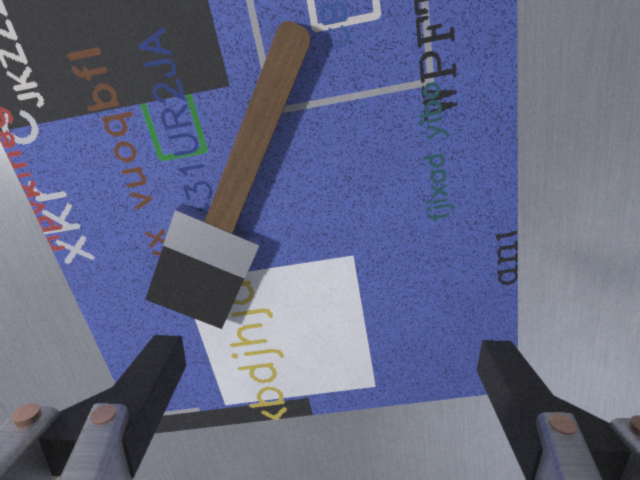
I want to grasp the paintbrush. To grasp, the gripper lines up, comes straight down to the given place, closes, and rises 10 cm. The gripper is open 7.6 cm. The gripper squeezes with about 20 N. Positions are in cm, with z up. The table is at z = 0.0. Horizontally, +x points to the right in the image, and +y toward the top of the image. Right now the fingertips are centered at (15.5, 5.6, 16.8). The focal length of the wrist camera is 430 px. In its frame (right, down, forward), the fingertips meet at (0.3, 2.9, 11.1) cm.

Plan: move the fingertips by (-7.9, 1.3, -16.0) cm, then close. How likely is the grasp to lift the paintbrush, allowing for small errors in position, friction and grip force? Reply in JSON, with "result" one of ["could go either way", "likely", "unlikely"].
{"result": "could go either way"}

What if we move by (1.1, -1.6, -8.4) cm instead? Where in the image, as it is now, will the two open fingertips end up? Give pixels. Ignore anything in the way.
(271, 261) and (440, 263)

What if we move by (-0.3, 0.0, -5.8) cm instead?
(224, 255) and (423, 257)

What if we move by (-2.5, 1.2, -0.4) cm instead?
(89, 303) and (383, 307)

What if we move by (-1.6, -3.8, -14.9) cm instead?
(242, 246) and (366, 247)
